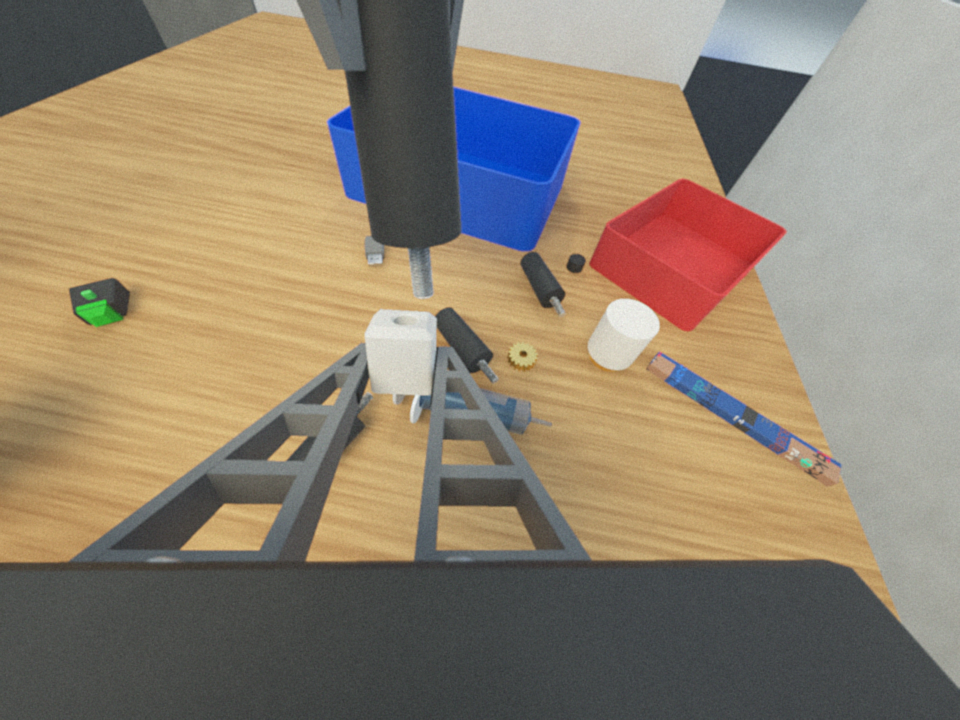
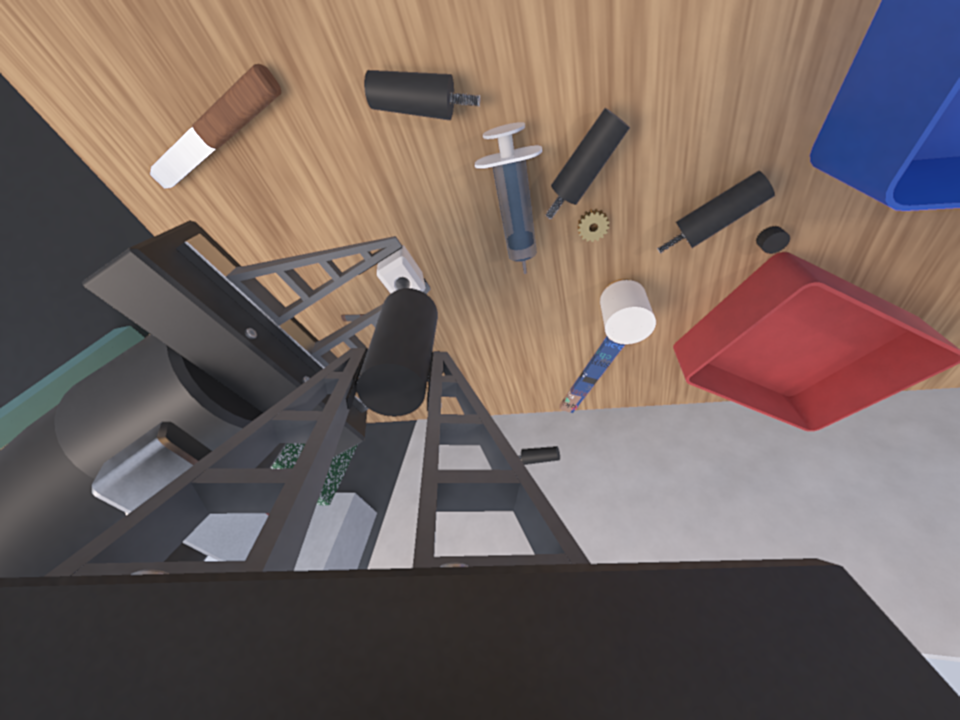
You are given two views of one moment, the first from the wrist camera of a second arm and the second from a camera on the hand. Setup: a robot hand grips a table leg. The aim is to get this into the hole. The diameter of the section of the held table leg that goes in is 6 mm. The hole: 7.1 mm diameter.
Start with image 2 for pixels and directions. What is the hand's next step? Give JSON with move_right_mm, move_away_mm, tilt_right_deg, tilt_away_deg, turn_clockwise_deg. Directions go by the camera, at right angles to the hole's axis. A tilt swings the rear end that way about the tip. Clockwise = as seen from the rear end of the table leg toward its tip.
{"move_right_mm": -4.6, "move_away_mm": -3.3, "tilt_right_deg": 8, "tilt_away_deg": 0, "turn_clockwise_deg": 0}

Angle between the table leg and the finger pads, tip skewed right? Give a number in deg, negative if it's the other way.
0
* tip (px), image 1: (423, 294)
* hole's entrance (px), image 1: (405, 319)
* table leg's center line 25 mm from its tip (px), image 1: (413, 202)
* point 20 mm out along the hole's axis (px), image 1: (402, 250)
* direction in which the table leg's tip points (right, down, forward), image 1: [-0.01, 0.76, 0.65]
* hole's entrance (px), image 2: (402, 284)
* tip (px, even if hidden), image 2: (414, 296)
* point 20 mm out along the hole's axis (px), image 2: (404, 302)
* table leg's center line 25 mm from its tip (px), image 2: (408, 321)
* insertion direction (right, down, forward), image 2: [-0.21, -0.55, 0.81]
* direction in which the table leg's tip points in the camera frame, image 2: [-0.06, -0.55, 0.83]
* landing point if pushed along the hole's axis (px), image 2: (413, 290)
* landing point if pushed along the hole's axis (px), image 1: (423, 316)

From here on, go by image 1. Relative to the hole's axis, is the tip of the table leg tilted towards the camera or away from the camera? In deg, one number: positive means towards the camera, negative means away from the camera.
-7

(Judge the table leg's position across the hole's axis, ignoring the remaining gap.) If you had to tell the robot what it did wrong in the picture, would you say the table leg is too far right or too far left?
I'd say it's too far right.

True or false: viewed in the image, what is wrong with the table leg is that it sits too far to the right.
True
